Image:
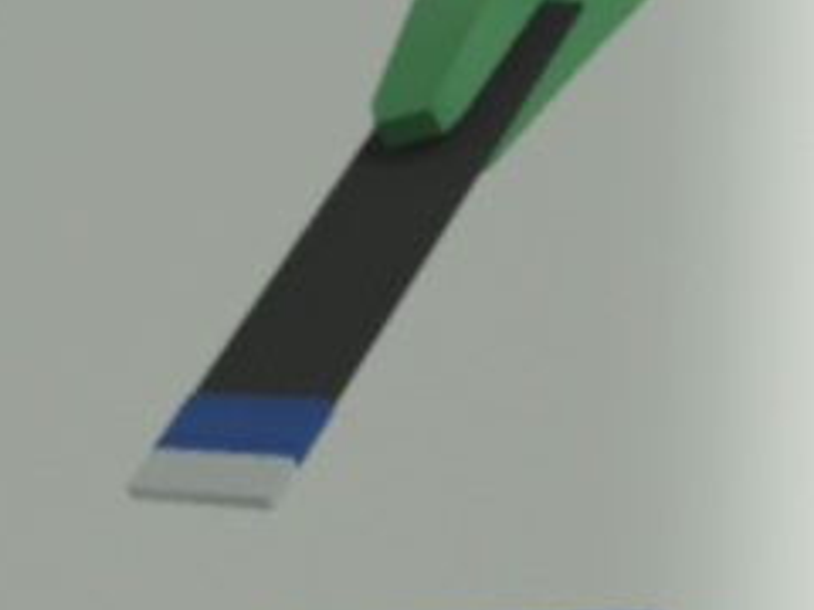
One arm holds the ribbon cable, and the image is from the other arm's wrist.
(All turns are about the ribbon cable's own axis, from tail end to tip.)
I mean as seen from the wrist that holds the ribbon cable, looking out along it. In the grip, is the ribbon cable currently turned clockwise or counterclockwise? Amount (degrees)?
11.7° counterclockwise

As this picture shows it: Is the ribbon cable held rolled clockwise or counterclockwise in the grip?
clockwise
